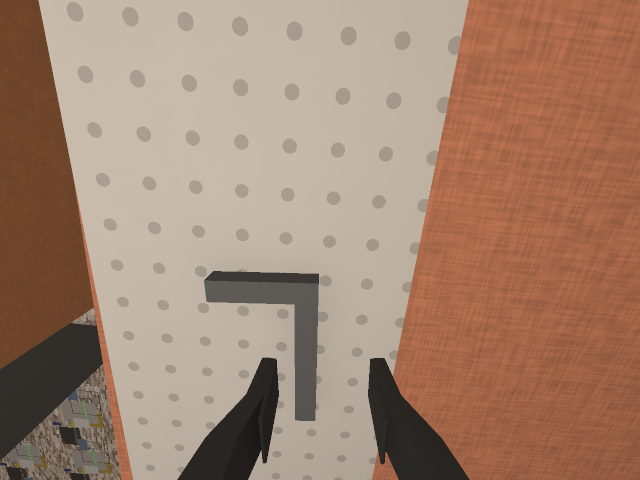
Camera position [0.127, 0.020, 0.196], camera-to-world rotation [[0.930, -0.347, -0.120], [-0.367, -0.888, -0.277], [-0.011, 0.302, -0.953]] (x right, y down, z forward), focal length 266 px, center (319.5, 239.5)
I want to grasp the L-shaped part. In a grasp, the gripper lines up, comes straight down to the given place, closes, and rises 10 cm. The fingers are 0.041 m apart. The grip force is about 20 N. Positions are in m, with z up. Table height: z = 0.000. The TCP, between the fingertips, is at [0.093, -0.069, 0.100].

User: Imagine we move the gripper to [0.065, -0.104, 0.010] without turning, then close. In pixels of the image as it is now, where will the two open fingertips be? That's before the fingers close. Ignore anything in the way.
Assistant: [282, 331] and [332, 331]

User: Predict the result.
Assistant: It's held firmly, and lifts cleanly.

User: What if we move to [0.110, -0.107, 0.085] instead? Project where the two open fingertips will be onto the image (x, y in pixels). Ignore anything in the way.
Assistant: [339, 398] and [416, 398]

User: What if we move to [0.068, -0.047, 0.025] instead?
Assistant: [249, 279] and [307, 279]

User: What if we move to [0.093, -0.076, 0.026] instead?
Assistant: [298, 302] and [354, 302]

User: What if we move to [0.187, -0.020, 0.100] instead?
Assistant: [461, 199] and [577, 199]

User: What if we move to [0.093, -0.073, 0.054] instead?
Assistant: [292, 322] and [358, 322]

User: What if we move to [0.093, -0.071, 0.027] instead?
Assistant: [295, 297] and [352, 297]

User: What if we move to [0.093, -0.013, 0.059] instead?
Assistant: [248, 239] and [323, 239]

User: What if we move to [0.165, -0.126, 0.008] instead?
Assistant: [406, 313] and [457, 313]
